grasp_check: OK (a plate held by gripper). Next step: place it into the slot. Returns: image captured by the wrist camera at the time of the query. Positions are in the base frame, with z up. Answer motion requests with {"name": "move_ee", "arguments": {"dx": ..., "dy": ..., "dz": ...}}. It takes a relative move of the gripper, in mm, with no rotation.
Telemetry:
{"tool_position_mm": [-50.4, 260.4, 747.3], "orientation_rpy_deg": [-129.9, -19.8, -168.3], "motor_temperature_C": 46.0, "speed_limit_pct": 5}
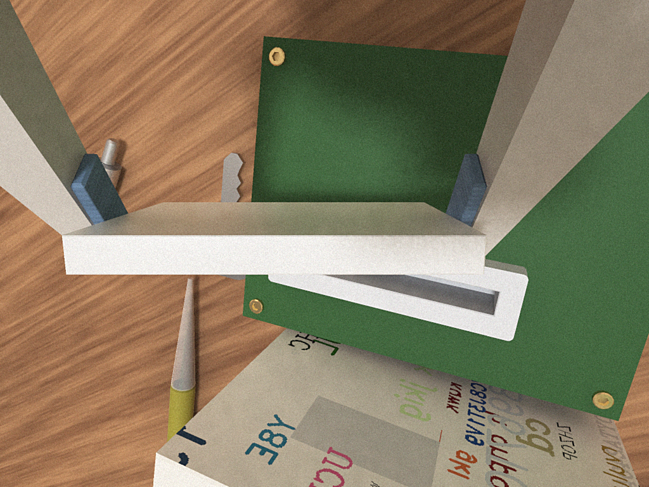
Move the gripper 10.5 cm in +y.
{"name": "move_ee", "arguments": {"dx": 0.0, "dy": 105.0, "dz": 0.0}}
